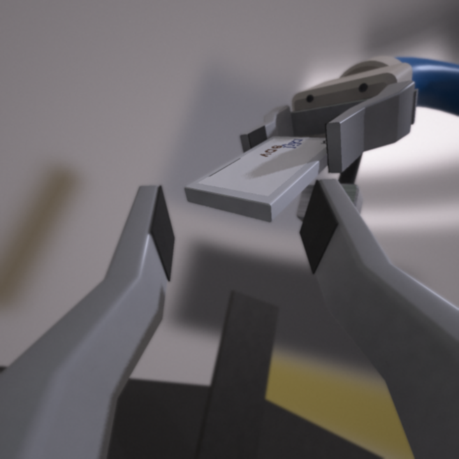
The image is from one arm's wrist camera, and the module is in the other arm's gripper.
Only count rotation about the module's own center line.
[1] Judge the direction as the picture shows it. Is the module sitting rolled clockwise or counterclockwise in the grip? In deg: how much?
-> 8 degrees clockwise

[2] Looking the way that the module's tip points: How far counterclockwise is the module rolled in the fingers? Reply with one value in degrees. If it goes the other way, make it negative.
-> 8

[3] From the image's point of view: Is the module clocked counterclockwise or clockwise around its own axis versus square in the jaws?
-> clockwise
